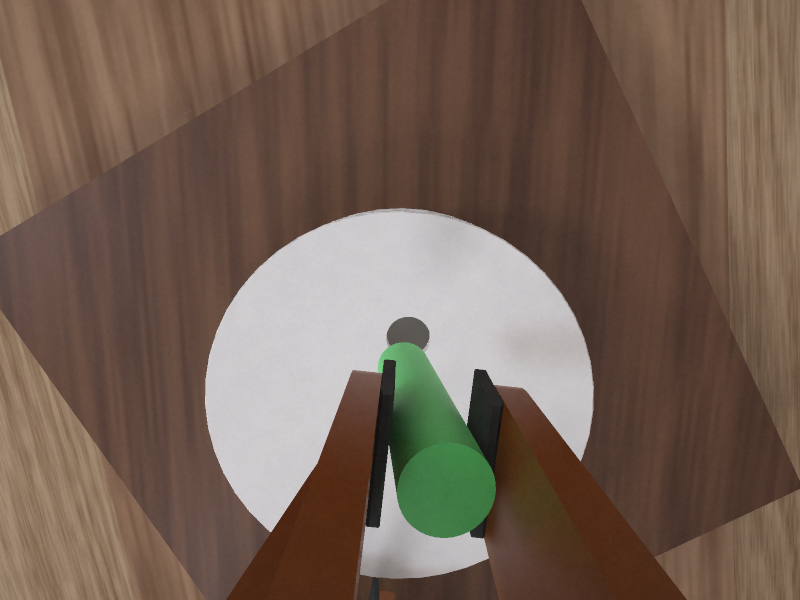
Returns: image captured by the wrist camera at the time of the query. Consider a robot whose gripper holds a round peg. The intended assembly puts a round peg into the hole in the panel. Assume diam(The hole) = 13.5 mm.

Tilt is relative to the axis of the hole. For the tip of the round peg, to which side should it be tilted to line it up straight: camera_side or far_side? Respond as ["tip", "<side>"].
["tip", "camera_side"]
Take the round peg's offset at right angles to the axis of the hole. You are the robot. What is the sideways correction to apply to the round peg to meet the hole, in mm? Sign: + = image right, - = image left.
+1.5 mm
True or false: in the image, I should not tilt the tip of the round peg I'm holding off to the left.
True
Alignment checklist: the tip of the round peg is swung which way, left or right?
left
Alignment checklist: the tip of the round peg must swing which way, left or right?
right
